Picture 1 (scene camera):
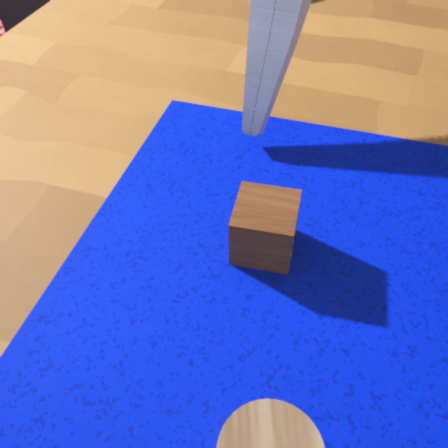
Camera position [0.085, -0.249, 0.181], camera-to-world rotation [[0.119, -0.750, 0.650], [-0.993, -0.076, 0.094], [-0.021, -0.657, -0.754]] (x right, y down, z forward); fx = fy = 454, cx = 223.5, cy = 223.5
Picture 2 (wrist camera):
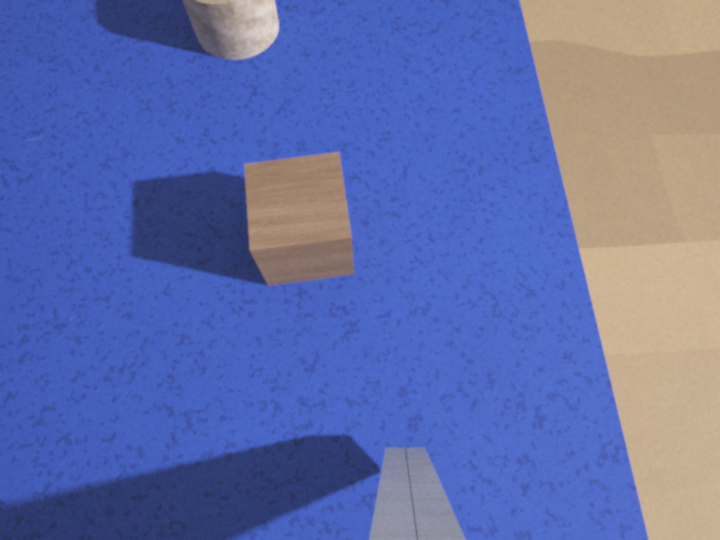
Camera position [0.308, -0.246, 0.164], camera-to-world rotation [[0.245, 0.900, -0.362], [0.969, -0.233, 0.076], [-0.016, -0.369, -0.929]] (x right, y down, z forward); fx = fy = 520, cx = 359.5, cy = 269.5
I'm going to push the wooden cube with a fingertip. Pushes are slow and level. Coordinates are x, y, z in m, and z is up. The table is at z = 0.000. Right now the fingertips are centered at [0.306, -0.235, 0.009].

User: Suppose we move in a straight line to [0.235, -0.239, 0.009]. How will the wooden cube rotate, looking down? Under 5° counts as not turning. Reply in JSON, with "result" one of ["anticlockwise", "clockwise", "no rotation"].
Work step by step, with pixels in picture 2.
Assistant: The push goes from [404, 460] to [332, 238].
In picture 2, it goes mostly up.
The center of mass is at [302, 221]. Projected to the push's height, it's at [304, 229].
The push's line passes right of the center of mass.
Pushing up, right of the center of mass, turns it counterclockwise.
Answer: {"result": "anticlockwise"}

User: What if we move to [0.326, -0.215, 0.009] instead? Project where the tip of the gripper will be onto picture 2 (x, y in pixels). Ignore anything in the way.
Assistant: [497, 519]

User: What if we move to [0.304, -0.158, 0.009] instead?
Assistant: [656, 383]

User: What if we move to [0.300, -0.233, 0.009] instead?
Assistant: [405, 435]
